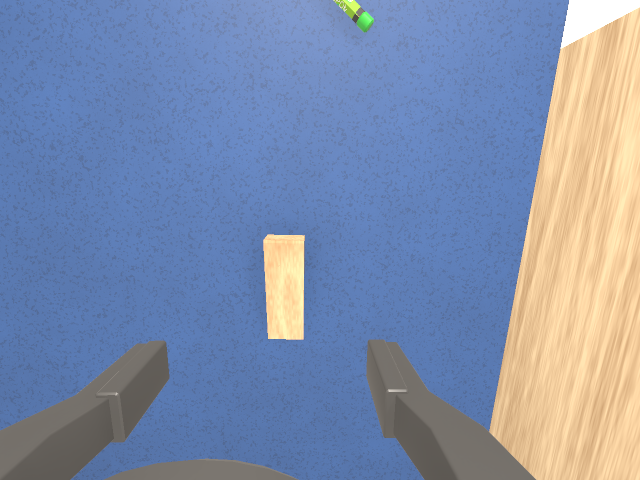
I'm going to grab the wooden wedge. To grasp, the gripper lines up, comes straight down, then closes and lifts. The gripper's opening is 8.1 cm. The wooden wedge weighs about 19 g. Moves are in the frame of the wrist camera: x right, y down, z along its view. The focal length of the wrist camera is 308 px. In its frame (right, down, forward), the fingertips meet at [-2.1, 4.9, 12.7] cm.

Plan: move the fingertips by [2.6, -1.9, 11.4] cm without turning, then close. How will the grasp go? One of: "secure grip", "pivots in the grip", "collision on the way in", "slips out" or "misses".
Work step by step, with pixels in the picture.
Open fingertips: [273, 277] and [377, 277]
Their height above the table: 0.6 cm
Way in: a finger hits the wooden wedge at [270, 271].
Answer: collision on the way in

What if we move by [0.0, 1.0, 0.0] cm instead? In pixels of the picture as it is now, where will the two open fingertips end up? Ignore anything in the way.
[168, 384] and [366, 382]

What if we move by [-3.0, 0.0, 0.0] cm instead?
[94, 360] and [294, 358]

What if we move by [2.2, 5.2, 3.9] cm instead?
[245, 429] and [396, 427]

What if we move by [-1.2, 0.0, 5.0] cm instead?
[191, 325] and [332, 324]

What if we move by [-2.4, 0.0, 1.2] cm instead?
[129, 349] and [310, 347]

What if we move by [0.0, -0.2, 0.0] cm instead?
[168, 354] and [366, 353]

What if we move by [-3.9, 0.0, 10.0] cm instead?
[182, 306] and [293, 306]
